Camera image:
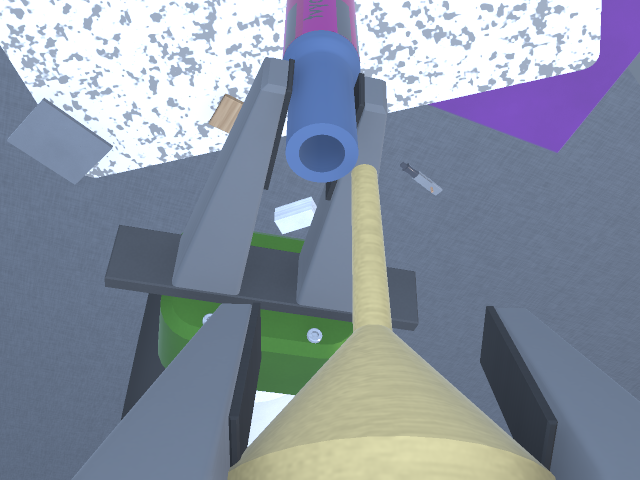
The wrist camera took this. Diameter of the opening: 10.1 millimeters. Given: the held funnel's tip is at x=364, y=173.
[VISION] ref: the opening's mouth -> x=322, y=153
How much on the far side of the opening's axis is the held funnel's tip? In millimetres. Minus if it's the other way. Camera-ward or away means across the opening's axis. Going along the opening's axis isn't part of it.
+5.8
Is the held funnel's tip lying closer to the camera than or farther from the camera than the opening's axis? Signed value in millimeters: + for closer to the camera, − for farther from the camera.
-5.8
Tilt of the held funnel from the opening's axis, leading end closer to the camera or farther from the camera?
closer
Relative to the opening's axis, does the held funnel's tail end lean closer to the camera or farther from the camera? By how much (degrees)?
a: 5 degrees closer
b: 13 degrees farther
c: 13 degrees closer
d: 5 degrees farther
d
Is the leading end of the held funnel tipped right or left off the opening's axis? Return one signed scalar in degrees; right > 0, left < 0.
+1
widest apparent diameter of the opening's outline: 46 px
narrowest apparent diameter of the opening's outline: 37 px
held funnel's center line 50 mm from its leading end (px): x=374, y=370
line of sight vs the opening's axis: 36 degrees
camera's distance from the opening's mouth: 14.8 cm
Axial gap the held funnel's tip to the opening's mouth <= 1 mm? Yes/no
yes
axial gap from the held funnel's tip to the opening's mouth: 0.4 mm
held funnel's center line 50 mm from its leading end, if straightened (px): x=379, y=355
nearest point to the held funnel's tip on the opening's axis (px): x=322, y=155
